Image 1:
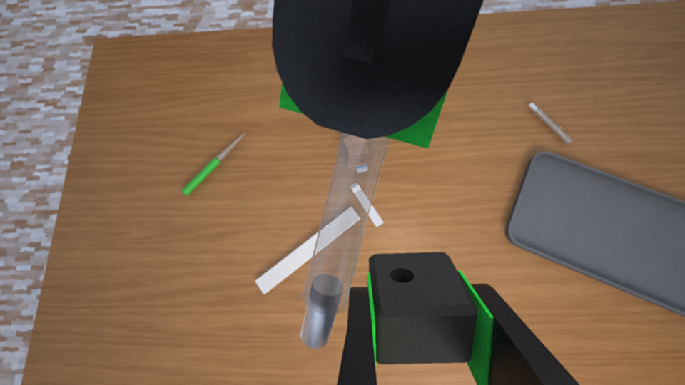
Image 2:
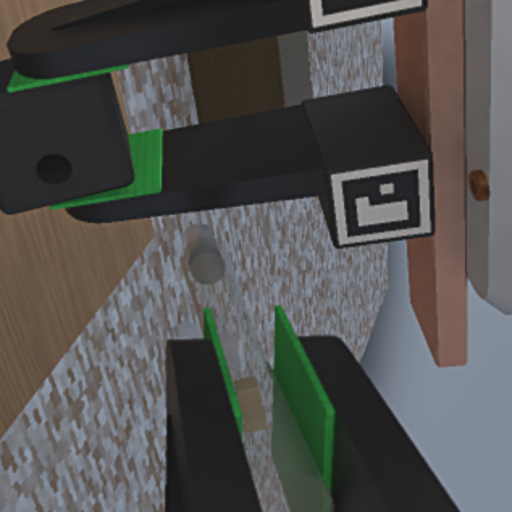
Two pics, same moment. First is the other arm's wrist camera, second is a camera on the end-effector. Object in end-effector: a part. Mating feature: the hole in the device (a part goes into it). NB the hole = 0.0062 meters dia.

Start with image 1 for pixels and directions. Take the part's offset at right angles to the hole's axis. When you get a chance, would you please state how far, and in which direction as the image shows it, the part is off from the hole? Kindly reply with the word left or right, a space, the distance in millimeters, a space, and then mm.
left 19.8 mm
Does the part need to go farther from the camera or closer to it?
Farther from the camera, by 21.5 mm.
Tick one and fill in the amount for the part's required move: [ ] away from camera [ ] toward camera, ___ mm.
Away from camera, 21.5 mm
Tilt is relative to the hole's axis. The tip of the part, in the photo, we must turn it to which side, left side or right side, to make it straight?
right
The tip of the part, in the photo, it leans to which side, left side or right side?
left
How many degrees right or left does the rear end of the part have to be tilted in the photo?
15.3° left.
